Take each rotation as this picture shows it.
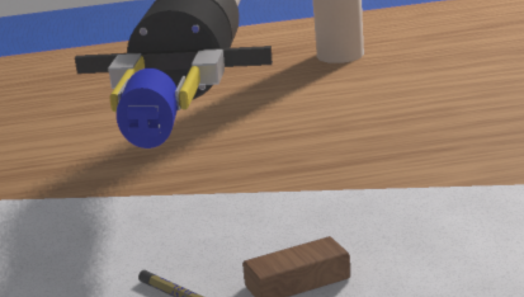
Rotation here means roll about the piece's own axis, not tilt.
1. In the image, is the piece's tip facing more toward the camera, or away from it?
Toward
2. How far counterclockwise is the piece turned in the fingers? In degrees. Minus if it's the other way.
-4
